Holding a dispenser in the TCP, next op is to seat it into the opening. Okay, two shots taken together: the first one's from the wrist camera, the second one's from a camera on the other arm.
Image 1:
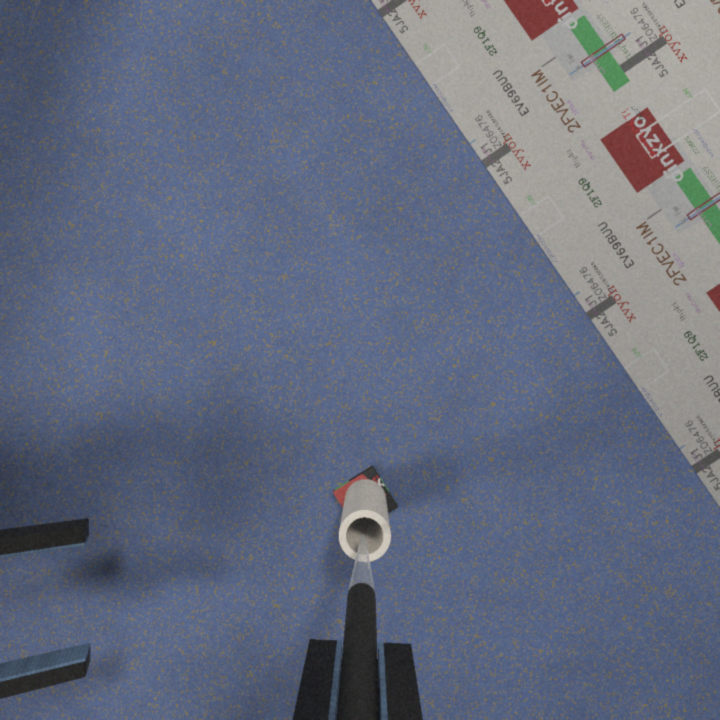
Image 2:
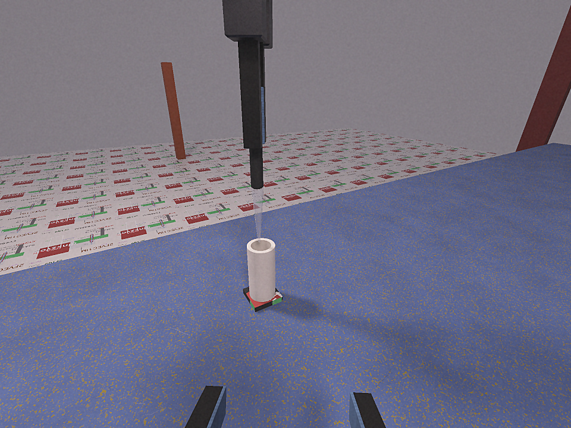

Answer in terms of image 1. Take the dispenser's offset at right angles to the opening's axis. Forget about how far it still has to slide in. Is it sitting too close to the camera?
Yes
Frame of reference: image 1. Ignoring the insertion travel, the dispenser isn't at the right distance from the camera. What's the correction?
Move it farther from the camera.
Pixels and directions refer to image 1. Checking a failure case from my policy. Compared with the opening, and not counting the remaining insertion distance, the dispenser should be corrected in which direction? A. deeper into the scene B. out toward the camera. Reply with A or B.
A
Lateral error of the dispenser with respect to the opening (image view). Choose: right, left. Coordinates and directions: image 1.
Left
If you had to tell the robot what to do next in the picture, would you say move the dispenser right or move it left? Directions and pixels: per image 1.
I'd say move it right.
